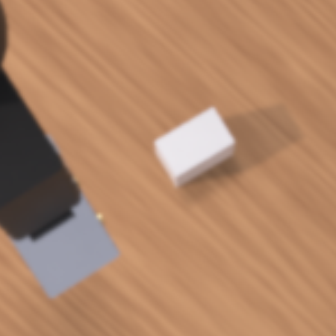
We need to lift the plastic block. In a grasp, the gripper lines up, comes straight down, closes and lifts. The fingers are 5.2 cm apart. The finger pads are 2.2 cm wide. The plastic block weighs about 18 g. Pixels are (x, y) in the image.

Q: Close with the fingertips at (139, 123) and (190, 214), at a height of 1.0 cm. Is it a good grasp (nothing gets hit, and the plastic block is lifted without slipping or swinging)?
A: Yes.
